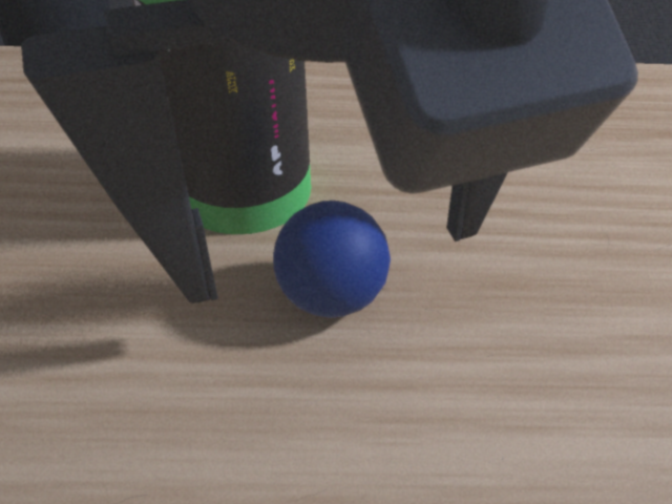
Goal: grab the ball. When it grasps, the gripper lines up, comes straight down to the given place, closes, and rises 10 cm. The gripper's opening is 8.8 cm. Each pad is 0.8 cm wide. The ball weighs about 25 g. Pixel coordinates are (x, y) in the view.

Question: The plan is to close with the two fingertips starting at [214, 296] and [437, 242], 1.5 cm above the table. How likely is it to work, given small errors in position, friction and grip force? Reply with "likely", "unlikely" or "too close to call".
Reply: likely
